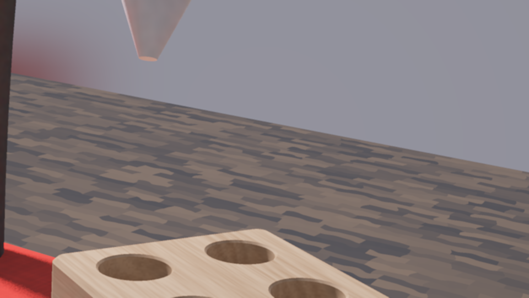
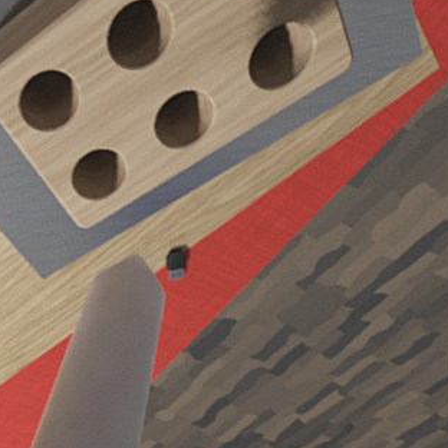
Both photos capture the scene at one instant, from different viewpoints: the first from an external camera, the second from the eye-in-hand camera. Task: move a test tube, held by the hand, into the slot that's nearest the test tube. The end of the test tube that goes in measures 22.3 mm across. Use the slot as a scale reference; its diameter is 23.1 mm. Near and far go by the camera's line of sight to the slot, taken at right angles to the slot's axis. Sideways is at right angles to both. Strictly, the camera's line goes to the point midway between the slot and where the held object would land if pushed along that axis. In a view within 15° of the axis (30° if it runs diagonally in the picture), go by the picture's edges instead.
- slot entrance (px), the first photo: (135, 266)
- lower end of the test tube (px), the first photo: (147, 58)
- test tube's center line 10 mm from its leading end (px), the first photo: (151, 26)
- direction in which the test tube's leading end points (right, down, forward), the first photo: [-0.10, 0.98, -0.14]
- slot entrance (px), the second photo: (99, 175)
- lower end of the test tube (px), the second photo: (136, 261)
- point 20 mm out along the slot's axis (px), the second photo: (109, 197)
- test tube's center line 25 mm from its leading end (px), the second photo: (123, 306)
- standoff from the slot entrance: 65.7 mm
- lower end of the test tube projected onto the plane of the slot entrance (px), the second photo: (98, 173)
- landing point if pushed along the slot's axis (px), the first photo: (138, 266)
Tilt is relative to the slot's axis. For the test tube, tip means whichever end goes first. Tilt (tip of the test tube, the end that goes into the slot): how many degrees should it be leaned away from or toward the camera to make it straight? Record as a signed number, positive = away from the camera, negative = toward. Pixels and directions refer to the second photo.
-11°
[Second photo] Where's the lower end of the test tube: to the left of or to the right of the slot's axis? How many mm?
0.0 mm
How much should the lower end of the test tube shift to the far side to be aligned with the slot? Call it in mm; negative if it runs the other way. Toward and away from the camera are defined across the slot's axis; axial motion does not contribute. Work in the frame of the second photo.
+0.9
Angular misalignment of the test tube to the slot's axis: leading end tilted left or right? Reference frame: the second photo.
right
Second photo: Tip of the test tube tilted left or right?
Right
